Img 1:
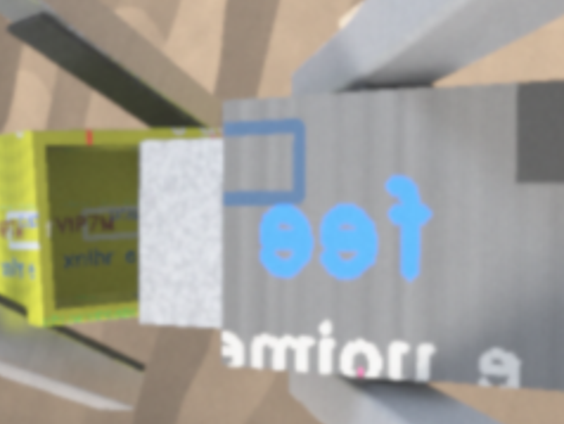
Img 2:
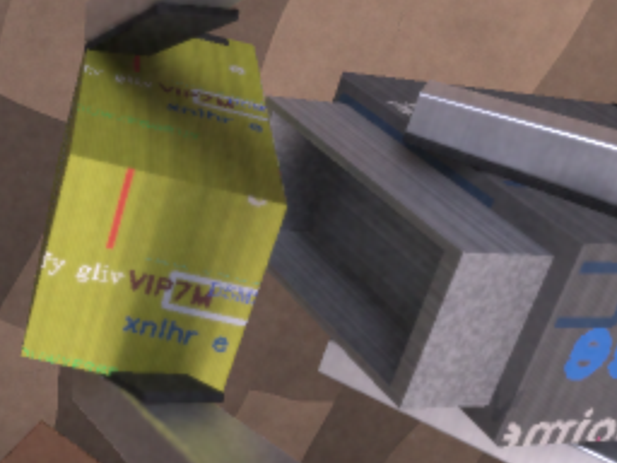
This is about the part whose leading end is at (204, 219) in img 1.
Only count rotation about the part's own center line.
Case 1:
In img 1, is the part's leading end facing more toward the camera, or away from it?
toward
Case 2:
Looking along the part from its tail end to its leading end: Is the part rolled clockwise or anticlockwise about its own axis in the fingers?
clockwise
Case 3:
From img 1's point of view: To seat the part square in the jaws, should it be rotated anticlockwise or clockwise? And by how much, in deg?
27° clockwise
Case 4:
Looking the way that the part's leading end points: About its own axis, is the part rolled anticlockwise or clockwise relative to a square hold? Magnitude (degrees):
27° clockwise
